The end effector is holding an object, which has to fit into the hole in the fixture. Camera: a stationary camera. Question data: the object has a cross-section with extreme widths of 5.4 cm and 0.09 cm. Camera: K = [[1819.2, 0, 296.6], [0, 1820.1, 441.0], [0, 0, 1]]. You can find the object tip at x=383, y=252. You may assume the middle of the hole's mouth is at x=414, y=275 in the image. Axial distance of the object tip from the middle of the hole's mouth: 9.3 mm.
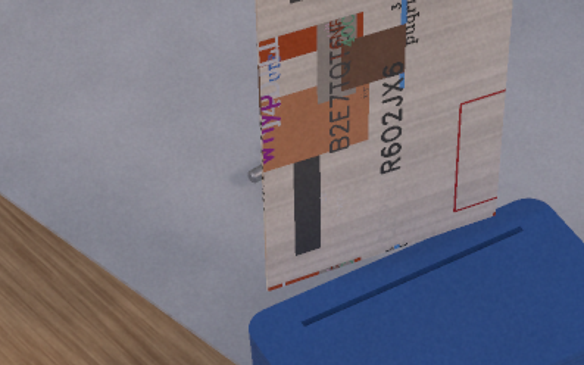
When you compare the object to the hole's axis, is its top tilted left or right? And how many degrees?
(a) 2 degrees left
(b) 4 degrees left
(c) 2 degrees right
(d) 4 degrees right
c
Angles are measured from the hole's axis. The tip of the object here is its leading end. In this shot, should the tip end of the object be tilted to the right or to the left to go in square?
It should be tilted to the right.
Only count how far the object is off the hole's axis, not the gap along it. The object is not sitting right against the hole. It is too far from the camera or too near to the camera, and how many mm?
Too near to the camera, by 1.9 mm.
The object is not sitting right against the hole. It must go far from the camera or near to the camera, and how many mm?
Far from the camera, by 1.9 mm.
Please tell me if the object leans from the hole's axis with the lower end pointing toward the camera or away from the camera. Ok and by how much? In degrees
Toward, 5 degrees
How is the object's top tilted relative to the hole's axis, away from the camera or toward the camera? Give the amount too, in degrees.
Away, 5 degrees
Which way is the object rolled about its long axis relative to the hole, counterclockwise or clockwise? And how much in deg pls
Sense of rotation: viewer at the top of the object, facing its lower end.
Clockwise, 2 degrees
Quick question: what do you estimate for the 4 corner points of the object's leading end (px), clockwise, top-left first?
x=272, y=287, x=487, y=215, x=489, y=217, x=274, y=290
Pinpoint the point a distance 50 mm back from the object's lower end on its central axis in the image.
x=387, y=52
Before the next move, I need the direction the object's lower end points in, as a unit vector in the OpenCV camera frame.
[0.02, 0.69, 0.73]
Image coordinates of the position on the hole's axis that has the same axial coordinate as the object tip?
x=414, y=245
